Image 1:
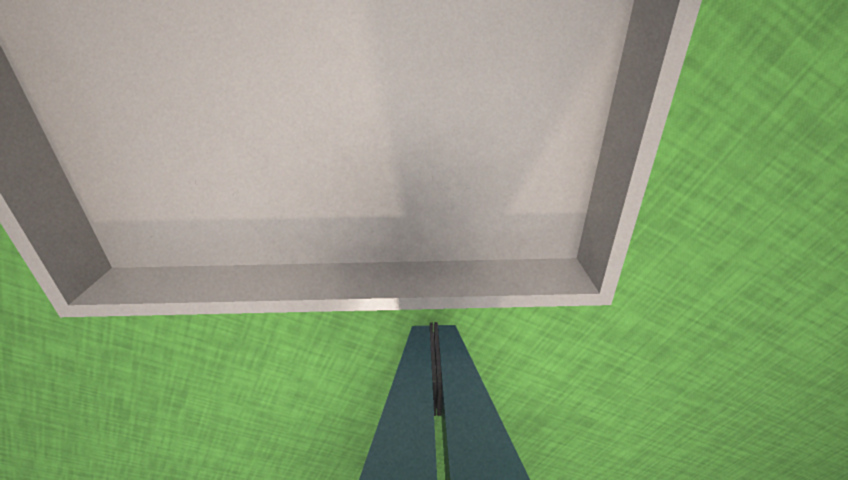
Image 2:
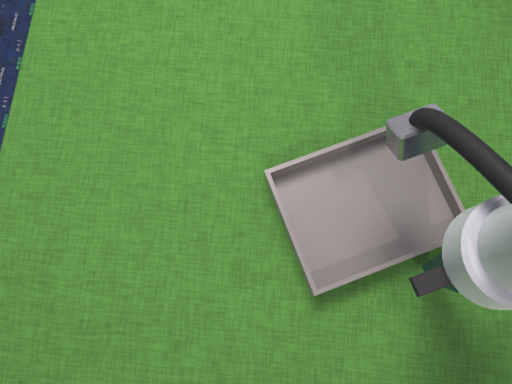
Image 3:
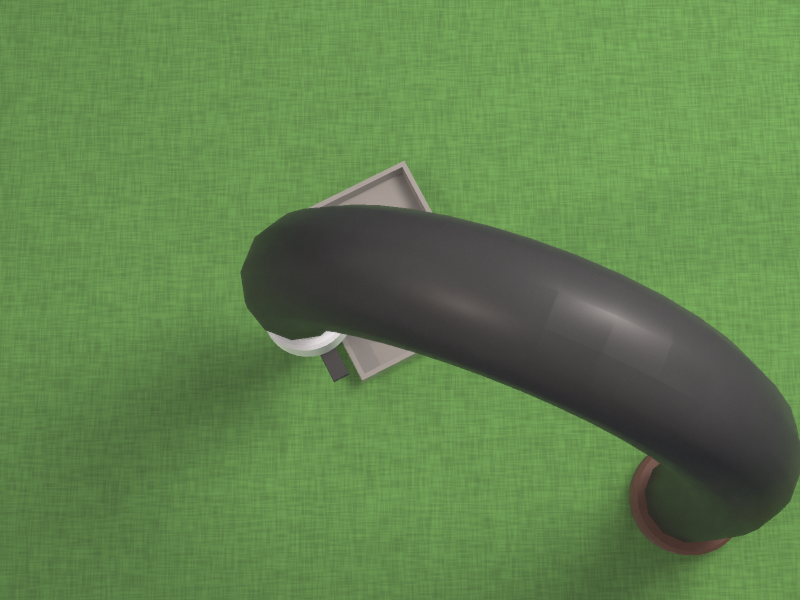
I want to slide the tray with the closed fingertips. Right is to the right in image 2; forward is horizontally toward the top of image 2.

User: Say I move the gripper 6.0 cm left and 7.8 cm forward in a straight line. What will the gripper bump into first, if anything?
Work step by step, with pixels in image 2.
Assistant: Path of the gripper's tip: (431, 271) to (355, 181)
Height above the table: 1.5 cm to 1.5 cm
After 1.0 cm, a finger hits the tray at (421, 252).
Answer: The tray
